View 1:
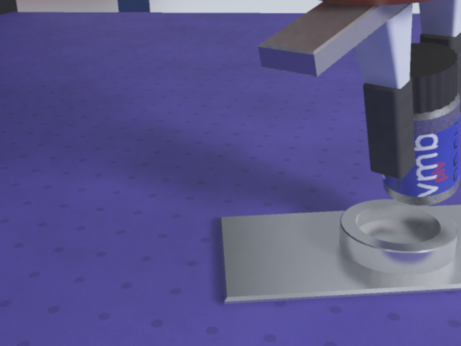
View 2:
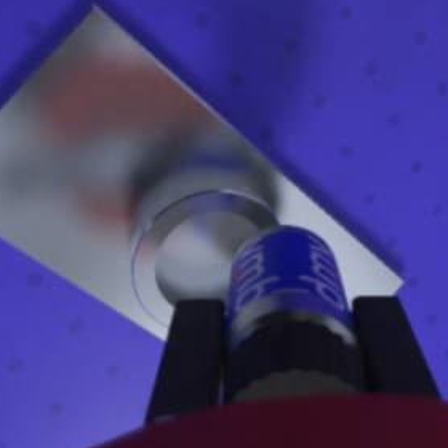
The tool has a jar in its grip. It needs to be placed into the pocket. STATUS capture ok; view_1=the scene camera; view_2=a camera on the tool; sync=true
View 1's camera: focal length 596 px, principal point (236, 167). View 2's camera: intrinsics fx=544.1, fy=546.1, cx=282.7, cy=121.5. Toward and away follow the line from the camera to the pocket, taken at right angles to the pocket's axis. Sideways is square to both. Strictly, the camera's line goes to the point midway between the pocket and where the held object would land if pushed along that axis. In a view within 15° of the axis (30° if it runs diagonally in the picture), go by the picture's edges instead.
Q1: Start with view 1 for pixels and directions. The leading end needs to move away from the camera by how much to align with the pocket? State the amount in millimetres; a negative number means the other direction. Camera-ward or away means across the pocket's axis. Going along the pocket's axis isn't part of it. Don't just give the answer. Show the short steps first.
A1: View 1: leading end at (420, 186), pocket at (397, 223)
View 2: leading end at (284, 270), pocket at (213, 265)
Let g be the gap along the axis, d the offset away from view 1's camera, and s the offset to the right in view 1
s ≈ 6.3 mm
In view 1 it looks 13.2 mm out along the axis: 0.89 g + 0.45 d - 0.01 s = 13.2
In view 2 it looks 14.9 mm across the axis (right is positive): 0.99 d + 0.14 s = 14.9
Solving: g = 7.7 mm, d = 14.2 mm
Final answer: -14.2
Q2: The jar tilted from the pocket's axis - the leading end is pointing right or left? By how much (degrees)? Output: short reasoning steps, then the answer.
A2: Leading end at (420, 186)
30 mm back along its center line: (417, 111)
If it were straight, that would be at (428, 102)
The difference has a component of 10.1 px left
At about 3.25 px/mm, that's 10.1 / 3.25 = 3.1 mm
Its back end leans asin(3.1 / 30) = 6° that way, so its leading end points right
Final answer: 6 degrees right
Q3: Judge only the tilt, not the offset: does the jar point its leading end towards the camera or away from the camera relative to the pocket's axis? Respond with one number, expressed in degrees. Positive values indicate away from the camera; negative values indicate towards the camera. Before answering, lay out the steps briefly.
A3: If it were straight, the jar would be seen about 67° from end-on
It's seen about 52° from end-on
Its back end leans 67 - 52 = 15° towards the camera, so its leading end points away from the camera
Final answer: 15
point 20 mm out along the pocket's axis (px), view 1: (402, 167)
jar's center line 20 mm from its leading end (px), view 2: (288, 322)
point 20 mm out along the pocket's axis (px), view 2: (230, 311)
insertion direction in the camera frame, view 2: [-0.30, -0.23, 0.93]
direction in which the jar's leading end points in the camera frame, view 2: [-0.04, -0.25, 0.97]
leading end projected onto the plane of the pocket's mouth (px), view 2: (274, 254)
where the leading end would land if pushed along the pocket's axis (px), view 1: (418, 206)
